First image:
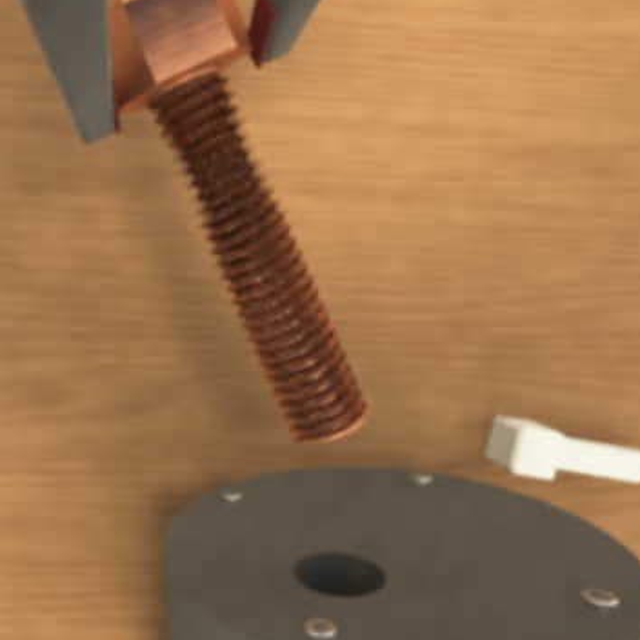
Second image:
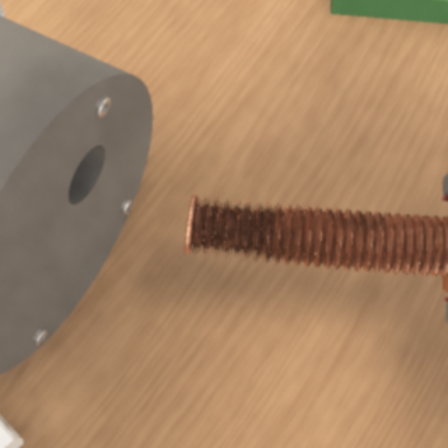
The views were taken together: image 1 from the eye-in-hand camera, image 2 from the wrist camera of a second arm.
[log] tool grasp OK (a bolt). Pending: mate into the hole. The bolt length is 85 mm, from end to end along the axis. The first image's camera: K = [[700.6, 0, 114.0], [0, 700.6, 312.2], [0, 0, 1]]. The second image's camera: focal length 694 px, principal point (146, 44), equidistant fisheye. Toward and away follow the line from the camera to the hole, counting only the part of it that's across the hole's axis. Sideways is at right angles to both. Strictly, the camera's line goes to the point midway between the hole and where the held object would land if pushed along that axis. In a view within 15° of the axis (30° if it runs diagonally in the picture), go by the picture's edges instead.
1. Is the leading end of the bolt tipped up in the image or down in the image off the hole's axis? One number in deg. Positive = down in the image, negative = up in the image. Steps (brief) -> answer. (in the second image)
Leading end at (188, 223)
50 mm back along its center line: (384, 242)
If it were straight, that would be at (370, 308)
The difference has a component of 67.2 px up in the image
At about 4.06 px/mm, that's 67.2 / 4.06 = 16.6 mm
Its rear end leans asin(16.6 / 50) = 19° that way, so its leading end points down in the image
Answer: 19
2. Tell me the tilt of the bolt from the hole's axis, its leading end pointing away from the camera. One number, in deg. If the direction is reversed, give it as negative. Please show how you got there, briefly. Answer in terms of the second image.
If it were straight, the bolt would be seen about 78° from end-on
It's seen about 87° from end-on
Its rear end leans 87 - 78 = 9° away from the camera, so its leading end points towards the camera
Answer: -9
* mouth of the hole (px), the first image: (338, 573)
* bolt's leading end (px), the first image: (330, 425)
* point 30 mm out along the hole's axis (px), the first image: (334, 425)
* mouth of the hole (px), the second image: (87, 175)
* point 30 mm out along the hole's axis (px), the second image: (187, 225)
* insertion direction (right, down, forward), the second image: [-0.86, -0.36, 0.36]
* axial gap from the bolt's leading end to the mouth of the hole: 29.9 mm
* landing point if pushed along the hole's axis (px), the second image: (88, 173)
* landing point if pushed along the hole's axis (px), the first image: (334, 572)
